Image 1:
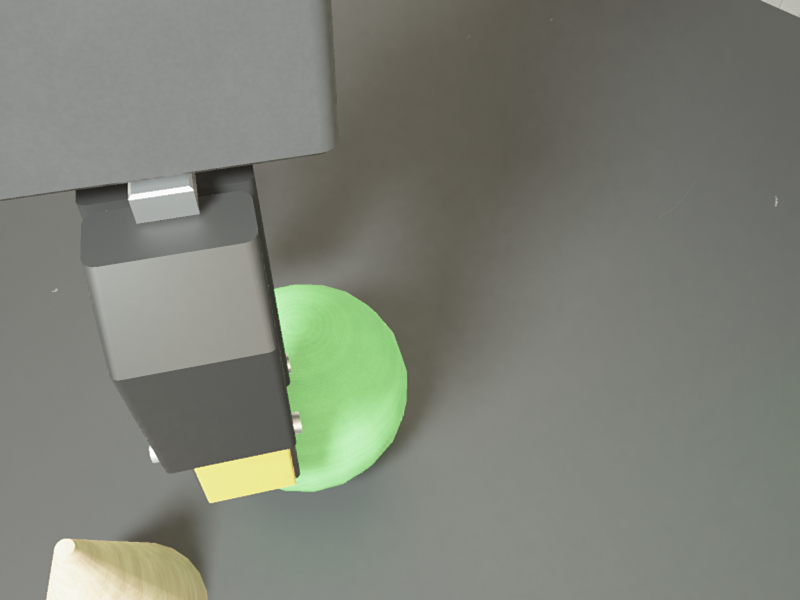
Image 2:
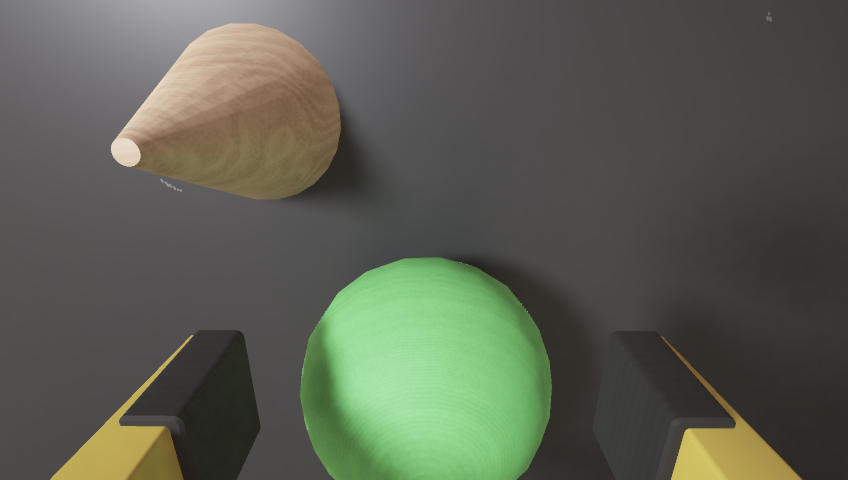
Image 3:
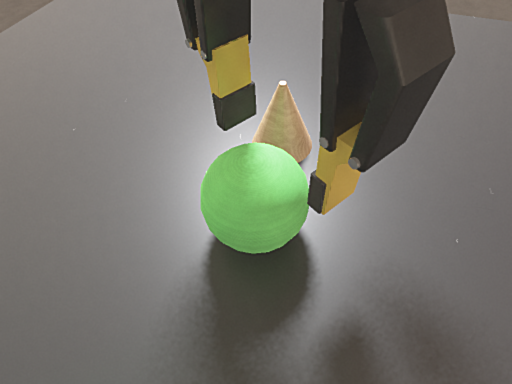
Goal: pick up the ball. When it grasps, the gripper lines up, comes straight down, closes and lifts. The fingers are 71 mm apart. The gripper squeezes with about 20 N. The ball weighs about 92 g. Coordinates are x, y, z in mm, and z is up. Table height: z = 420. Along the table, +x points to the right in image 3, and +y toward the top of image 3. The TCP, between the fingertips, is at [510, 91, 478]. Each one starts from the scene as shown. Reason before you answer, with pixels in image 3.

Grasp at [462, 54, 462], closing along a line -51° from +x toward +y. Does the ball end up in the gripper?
Open fingertips: [163, 186] and [233, 270]
Their height above the table: 42 mm
Way in: clear.
The fingers overlap it by 5 mm from their tips.
They only catch its edge, so the first finger pushes it aside.
Answer: No

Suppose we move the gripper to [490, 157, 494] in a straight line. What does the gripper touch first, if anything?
Path of the gripper's tip: [279, 153] to [245, 66]
Height above the table: 58 mm to 74 mm
Nothing is in the way.
Answer: Nothing
